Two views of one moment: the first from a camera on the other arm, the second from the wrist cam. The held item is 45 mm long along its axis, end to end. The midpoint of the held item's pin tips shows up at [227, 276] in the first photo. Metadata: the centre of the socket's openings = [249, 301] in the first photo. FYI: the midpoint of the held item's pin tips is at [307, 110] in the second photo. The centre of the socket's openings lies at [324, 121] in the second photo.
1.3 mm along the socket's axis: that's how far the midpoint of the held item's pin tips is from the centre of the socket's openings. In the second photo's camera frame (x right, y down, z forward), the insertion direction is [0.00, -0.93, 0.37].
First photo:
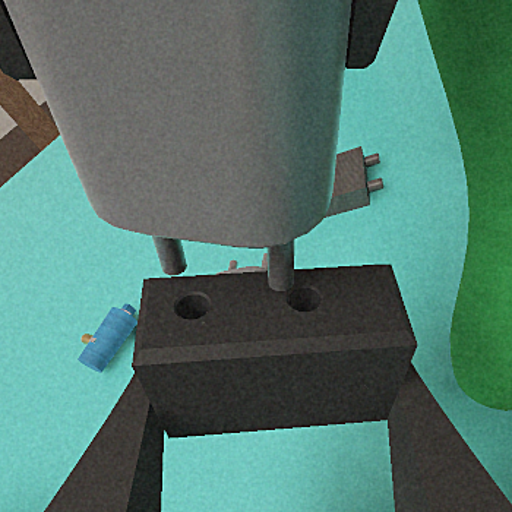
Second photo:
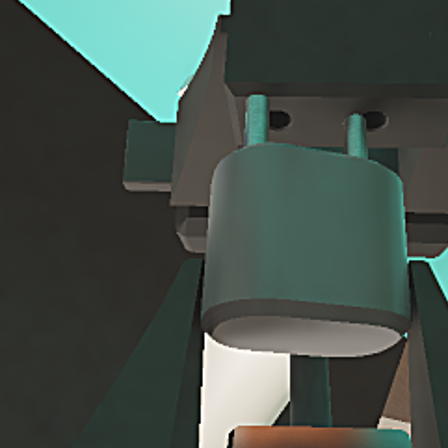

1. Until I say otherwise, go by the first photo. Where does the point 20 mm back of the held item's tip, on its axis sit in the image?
[211, 168]
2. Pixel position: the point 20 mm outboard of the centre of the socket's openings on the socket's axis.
[238, 198]
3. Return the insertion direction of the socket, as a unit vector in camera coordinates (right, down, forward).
[-0.01, 0.57, 0.82]
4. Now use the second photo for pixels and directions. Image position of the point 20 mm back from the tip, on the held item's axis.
[307, 202]
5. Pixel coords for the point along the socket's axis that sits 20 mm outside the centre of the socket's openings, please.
[325, 210]
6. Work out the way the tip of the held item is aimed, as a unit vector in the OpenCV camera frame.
[0.00, -0.93, 0.37]
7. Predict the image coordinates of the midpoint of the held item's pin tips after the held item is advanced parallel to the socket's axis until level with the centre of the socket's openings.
[307, 104]
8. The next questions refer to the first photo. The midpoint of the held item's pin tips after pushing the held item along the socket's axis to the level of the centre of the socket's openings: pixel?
[228, 281]
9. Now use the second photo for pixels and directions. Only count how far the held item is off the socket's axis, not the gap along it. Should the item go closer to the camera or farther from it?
Farther
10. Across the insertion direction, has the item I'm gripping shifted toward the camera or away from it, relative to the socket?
It has shifted toward the camera.
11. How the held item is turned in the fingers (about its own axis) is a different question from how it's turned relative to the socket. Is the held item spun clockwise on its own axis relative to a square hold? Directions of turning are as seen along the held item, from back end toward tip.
yes
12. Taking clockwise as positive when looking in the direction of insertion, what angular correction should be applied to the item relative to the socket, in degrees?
-16°
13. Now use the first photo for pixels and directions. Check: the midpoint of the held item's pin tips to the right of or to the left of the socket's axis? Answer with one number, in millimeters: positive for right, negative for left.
-3
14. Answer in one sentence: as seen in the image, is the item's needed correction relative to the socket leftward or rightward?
Its needed correction is rightward.
